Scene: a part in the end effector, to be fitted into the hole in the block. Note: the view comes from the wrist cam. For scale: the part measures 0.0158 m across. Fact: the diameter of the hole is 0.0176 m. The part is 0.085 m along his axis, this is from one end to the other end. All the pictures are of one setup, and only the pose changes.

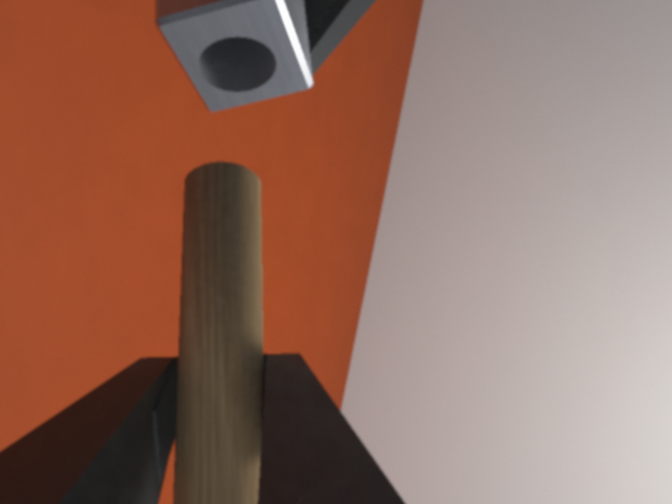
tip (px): (222, 180)

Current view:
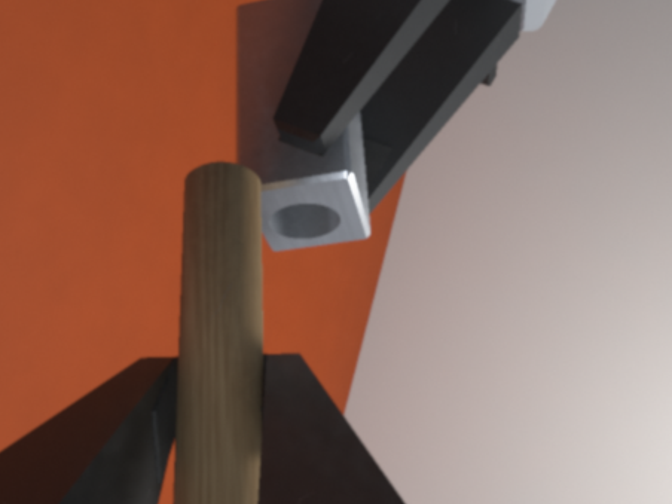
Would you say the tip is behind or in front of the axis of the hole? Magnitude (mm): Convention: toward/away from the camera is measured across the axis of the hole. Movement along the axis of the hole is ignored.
25 mm in front
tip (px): (222, 180)

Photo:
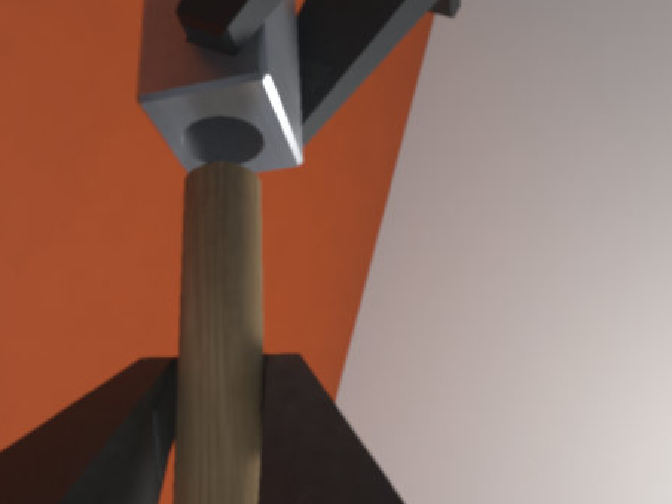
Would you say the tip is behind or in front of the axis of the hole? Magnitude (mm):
0 mm
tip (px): (222, 180)

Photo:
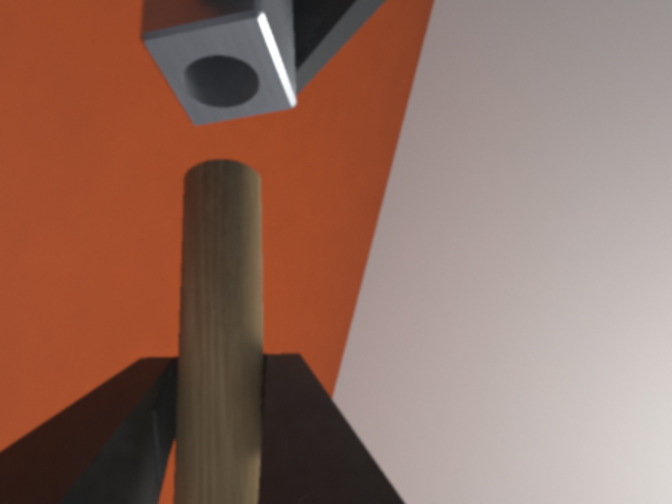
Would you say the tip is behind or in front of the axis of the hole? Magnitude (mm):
4 mm in front
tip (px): (222, 177)

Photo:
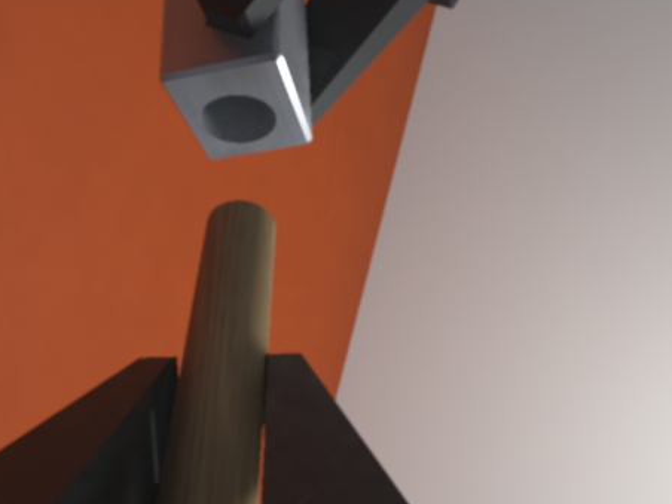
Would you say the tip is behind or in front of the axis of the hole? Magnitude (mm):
9 mm behind
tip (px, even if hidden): (241, 225)

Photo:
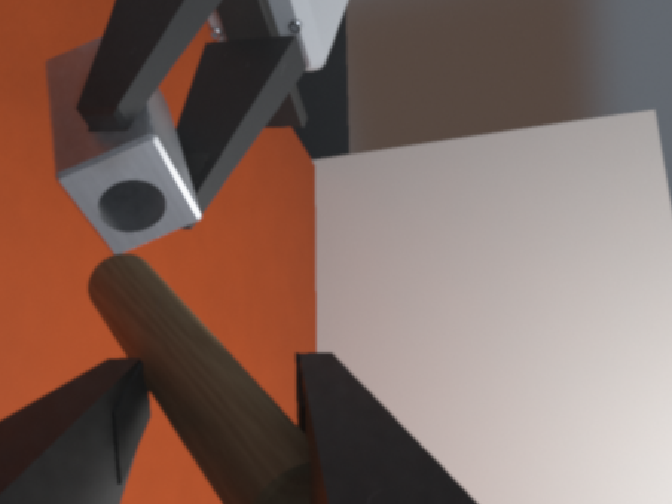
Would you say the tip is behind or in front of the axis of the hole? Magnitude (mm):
0 mm
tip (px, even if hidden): (120, 283)

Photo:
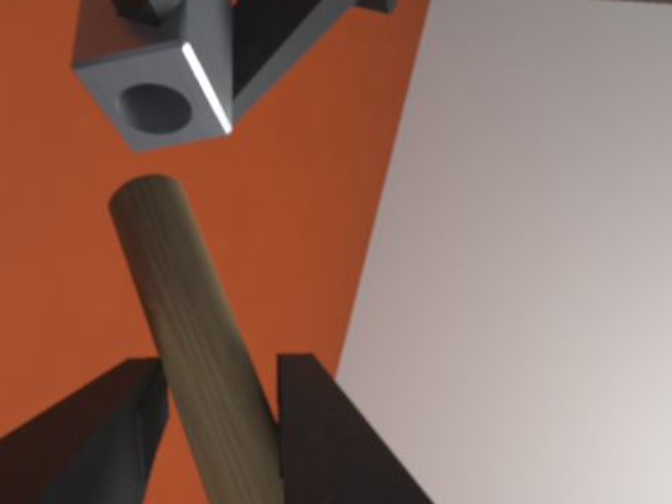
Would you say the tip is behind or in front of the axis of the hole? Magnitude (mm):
6 mm in front
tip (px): (144, 196)

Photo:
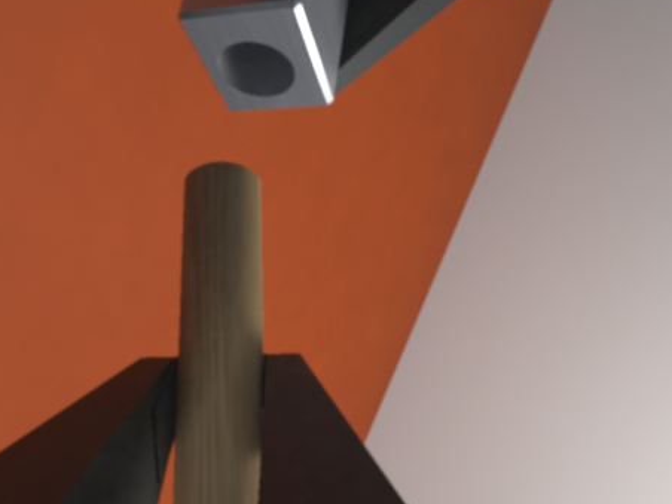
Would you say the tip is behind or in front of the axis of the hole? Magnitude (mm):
0 mm
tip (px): (222, 180)
